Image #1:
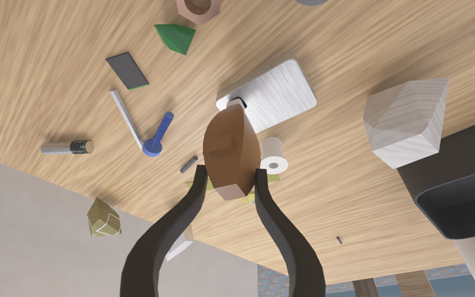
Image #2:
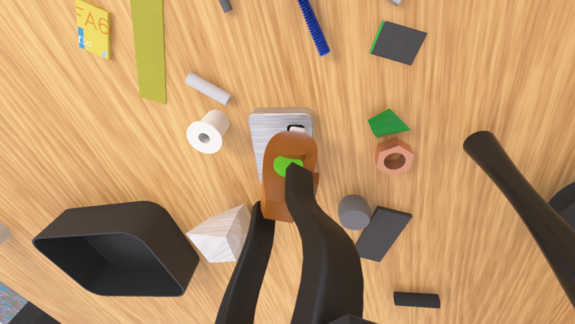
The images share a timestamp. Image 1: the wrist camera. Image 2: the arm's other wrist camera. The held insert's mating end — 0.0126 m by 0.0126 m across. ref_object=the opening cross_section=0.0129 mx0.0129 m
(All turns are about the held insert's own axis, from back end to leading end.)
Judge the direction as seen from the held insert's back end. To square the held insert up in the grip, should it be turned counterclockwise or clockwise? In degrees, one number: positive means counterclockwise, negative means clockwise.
-27
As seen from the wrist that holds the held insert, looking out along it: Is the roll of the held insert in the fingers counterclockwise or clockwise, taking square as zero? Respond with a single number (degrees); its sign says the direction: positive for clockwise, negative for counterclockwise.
-27
